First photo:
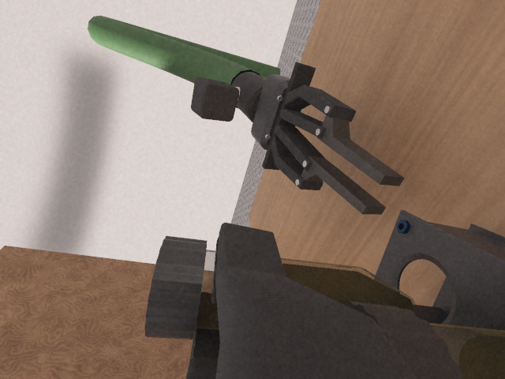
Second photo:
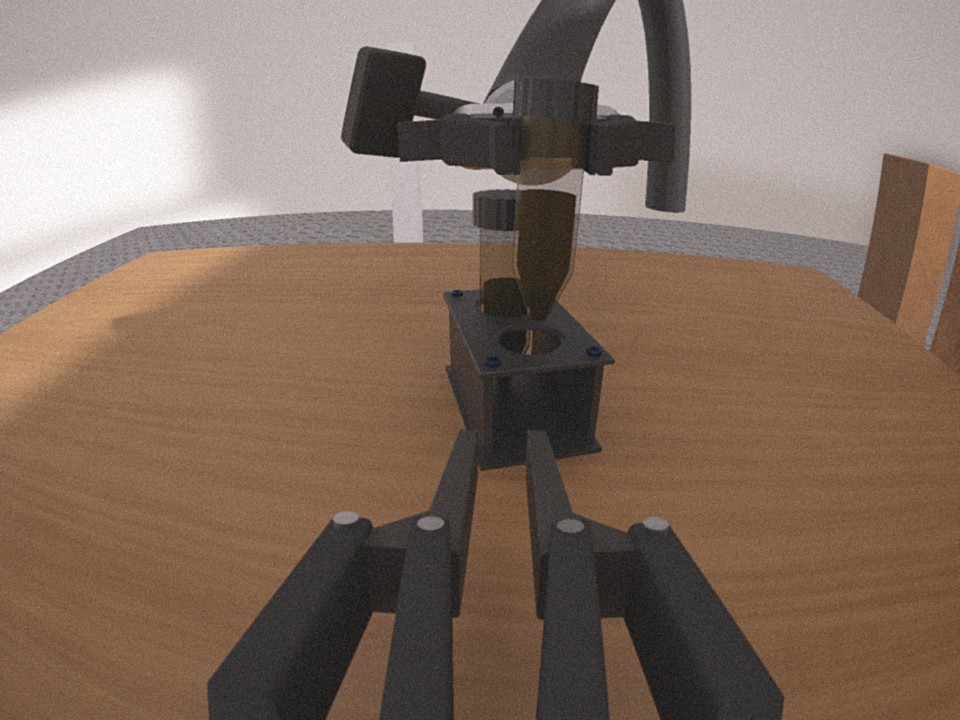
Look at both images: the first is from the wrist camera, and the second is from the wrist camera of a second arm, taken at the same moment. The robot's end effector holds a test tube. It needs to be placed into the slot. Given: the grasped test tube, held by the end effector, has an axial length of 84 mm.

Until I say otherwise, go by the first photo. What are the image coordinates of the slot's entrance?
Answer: (419, 290)

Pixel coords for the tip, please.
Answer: (409, 304)

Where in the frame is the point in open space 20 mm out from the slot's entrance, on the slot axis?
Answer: (370, 284)

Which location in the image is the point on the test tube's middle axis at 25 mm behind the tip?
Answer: (343, 299)

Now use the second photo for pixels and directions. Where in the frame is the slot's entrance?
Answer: (529, 338)

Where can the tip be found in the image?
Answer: (537, 320)

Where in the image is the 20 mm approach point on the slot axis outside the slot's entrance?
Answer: (531, 285)

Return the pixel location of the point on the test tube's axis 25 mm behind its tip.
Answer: (544, 254)

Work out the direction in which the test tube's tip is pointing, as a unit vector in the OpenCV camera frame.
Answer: [-0.04, 0.88, 0.47]

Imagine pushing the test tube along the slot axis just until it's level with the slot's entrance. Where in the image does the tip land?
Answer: (537, 333)

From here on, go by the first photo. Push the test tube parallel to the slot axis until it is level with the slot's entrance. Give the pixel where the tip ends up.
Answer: (422, 306)

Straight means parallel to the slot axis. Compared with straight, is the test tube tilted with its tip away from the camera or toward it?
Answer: It's tilted with its tip toward the camera.

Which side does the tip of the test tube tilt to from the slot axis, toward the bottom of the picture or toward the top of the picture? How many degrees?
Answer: 1.3° up

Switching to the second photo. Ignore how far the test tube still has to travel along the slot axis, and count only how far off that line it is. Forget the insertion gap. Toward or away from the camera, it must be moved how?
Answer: Toward the camera

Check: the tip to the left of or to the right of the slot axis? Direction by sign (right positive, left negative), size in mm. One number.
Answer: 3

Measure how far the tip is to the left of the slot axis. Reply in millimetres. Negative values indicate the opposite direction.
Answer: -3
